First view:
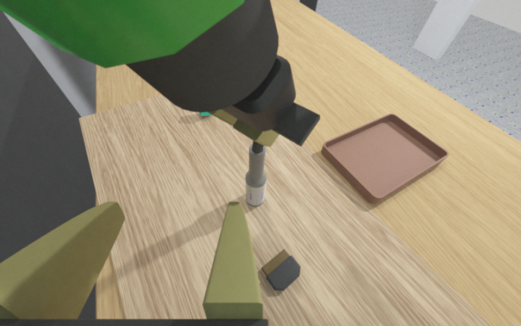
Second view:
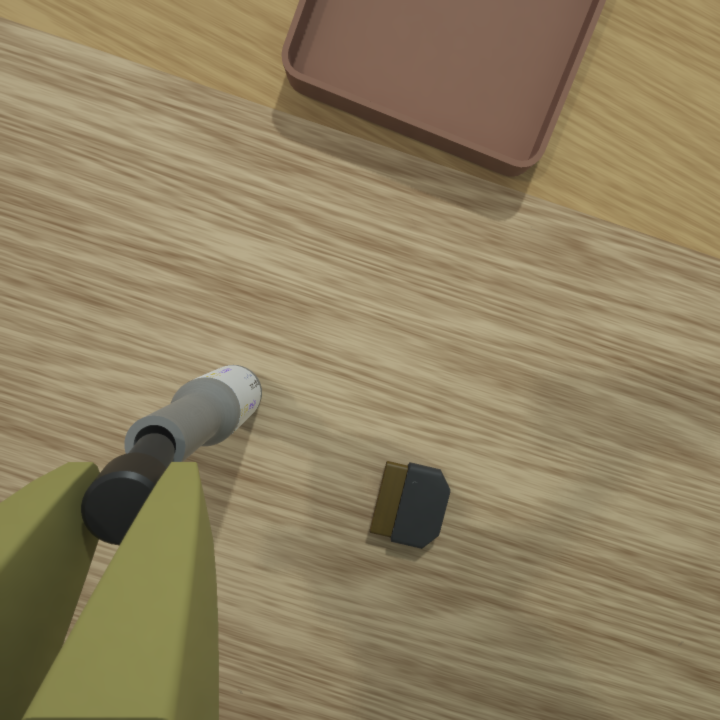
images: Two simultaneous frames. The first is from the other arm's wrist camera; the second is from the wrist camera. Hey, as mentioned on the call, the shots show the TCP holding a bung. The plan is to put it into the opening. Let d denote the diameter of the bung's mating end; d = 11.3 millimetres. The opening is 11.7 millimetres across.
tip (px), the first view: [257, 148]
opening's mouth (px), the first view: [257, 148]
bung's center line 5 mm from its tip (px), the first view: [258, 145]
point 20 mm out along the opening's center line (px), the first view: [258, 134]
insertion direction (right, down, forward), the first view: [-0.05, 0.63, 0.78]
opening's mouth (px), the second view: [154, 445]
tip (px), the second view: [154, 452]
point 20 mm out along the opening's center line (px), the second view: [124, 466]
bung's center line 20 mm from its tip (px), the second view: [140, 477]
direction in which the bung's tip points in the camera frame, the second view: [-0.19, -0.14, 0.97]
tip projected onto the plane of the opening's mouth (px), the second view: [157, 450]
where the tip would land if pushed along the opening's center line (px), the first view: [257, 149]
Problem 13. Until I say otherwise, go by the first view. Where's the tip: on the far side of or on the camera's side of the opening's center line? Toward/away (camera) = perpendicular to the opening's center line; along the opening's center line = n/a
camera's side
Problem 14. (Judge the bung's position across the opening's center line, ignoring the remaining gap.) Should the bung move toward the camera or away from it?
away
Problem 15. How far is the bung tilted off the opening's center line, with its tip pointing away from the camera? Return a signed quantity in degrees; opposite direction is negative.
+8.8
